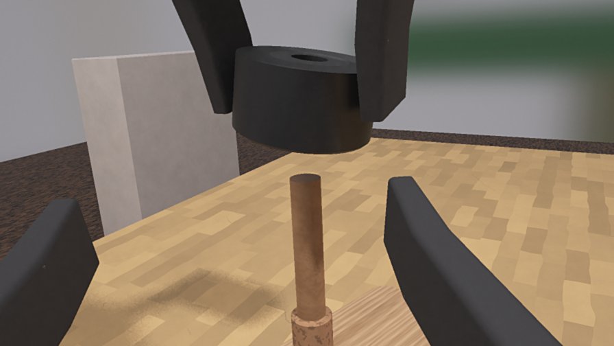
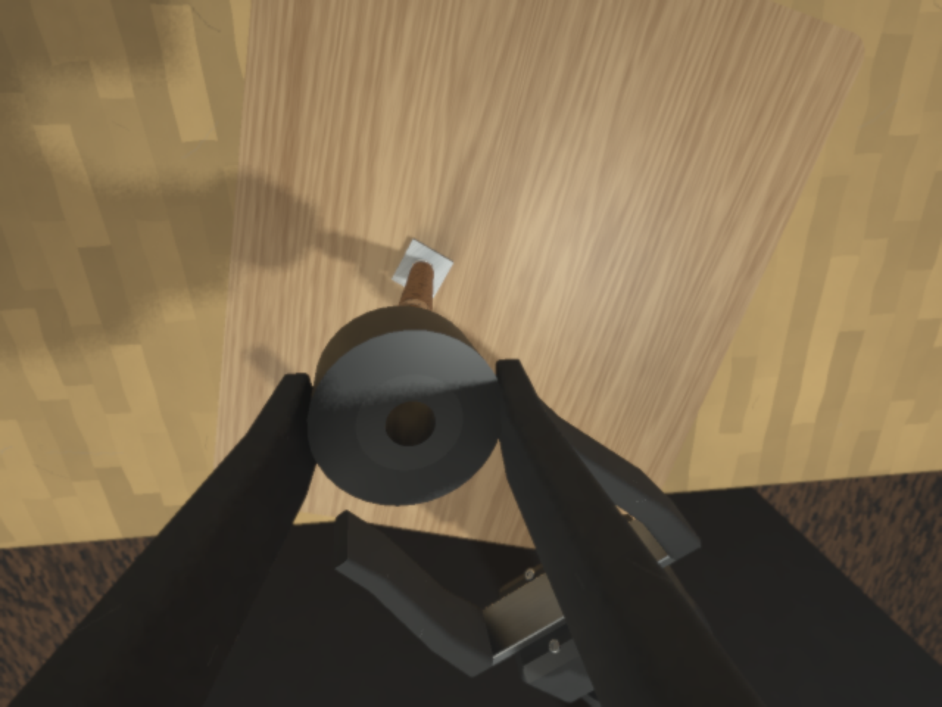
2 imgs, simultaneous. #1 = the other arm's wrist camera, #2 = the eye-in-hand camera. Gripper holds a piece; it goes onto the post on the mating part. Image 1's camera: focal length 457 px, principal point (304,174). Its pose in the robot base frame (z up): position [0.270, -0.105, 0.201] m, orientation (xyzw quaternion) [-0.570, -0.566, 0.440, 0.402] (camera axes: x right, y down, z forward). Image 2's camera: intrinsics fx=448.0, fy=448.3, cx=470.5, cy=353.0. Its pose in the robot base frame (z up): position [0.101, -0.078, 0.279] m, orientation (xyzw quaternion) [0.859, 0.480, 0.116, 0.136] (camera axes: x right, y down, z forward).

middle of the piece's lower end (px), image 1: (301,130)
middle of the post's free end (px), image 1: (305,177)
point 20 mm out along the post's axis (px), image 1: (301,113)
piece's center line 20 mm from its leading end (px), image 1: (309,63)
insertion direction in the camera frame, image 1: [0.05, 0.96, 0.29]
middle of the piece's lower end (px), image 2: (399,384)
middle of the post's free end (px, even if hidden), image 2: (405,361)
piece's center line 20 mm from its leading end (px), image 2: (410,421)
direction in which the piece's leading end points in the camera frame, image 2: [-0.25, -0.33, 0.91]
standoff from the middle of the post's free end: 14.8 mm
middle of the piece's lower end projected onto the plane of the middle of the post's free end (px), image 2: (404,362)
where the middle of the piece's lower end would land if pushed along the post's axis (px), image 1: (303,178)

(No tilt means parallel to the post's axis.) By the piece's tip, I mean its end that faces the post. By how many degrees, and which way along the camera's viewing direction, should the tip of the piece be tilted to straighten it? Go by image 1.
5.9° toward the camera

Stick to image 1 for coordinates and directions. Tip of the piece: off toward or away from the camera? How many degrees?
Away, 5.9°

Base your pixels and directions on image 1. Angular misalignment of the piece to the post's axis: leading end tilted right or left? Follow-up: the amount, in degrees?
left, 8.9°

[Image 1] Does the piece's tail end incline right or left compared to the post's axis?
right

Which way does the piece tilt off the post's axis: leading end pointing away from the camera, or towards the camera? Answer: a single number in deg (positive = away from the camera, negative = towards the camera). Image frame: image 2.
+2.5

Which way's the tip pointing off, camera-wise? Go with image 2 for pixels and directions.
Away from the camera.
